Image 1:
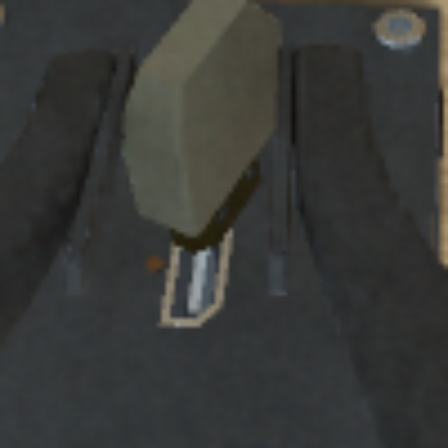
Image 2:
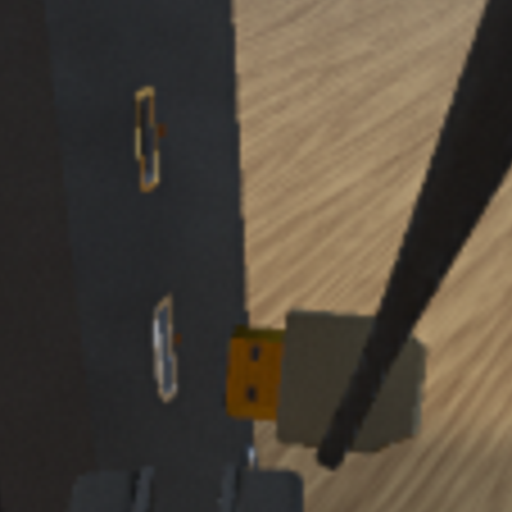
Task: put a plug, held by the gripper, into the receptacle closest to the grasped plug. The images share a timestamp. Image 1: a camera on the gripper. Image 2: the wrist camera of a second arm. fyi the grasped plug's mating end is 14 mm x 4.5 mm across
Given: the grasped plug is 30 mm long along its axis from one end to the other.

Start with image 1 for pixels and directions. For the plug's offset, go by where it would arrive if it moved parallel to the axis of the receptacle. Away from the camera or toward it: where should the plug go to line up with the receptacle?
Away from it
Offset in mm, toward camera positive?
1.3 mm
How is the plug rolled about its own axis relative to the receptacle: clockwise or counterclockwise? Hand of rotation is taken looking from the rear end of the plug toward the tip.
Clockwise
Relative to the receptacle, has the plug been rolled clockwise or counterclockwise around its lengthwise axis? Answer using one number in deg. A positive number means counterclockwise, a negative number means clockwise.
-24
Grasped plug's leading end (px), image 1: [223, 207]
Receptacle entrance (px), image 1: [198, 266]
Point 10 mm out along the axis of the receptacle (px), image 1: [188, 219]
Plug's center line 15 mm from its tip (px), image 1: [209, 126]
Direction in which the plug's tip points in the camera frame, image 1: [0.05, 0.64, 0.77]
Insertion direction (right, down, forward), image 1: [0.05, 0.64, 0.77]
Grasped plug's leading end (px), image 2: [231, 370]
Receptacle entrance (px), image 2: [164, 352]
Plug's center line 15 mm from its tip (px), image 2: [325, 380]
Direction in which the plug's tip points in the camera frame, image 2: [-0.95, -0.12, 0.27]
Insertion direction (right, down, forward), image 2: [-0.95, -0.12, 0.27]
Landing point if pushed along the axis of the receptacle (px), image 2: [154, 362]
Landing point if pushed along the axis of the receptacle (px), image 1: [233, 269]
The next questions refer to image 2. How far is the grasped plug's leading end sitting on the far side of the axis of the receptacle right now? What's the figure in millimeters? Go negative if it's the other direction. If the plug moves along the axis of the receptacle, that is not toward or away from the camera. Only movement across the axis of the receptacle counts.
-3.9
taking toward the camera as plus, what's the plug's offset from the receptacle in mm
+3.9 mm
